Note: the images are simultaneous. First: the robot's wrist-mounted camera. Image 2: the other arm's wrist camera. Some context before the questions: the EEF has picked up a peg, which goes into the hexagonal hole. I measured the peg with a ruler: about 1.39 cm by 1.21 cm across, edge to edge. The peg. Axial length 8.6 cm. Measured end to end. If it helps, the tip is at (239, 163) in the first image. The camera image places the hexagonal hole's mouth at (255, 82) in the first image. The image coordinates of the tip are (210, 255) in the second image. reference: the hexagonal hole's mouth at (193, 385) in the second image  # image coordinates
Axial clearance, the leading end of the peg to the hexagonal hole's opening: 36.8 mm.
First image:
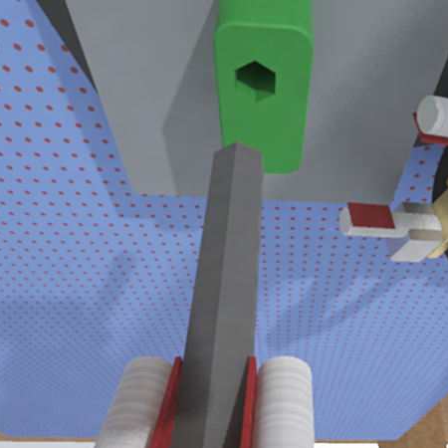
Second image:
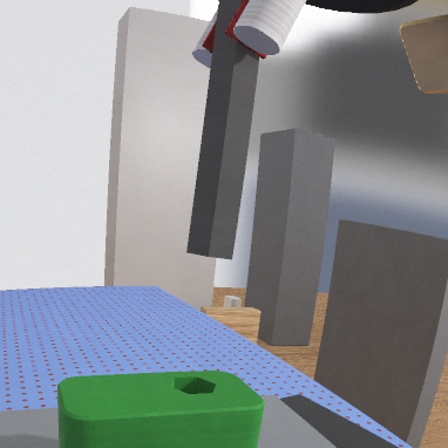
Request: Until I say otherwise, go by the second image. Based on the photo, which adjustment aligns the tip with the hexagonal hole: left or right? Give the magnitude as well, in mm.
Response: left, 1.3 mm
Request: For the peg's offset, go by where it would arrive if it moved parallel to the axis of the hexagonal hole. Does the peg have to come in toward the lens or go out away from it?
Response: in
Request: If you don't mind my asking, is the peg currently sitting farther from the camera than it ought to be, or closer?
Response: farther
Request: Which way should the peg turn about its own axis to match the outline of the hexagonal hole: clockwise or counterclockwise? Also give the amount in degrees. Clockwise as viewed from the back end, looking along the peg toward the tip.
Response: clockwise, 3.9 degrees
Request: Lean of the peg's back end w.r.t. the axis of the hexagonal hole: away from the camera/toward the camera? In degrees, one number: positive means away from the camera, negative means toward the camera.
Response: +1.4
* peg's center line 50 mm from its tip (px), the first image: (222, 337)
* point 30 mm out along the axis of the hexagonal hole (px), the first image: (250, 152)
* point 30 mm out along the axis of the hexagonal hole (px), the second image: (203, 281)
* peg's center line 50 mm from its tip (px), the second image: (233, 79)
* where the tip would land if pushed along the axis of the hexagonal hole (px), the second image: (197, 381)
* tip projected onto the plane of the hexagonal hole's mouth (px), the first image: (247, 74)
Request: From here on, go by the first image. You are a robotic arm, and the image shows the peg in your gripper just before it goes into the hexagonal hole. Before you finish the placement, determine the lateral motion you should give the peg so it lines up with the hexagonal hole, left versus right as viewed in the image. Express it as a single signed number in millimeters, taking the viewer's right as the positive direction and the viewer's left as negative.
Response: +2.5 mm
